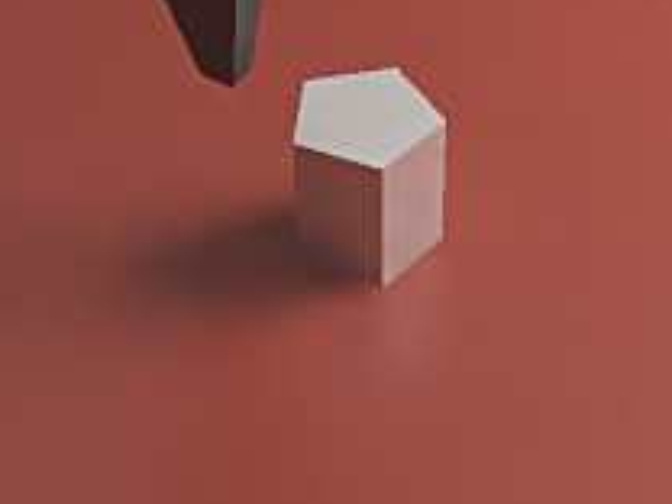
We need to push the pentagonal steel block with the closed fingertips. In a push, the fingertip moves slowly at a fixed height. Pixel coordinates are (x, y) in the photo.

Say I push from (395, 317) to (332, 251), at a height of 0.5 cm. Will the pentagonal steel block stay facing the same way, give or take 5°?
No.
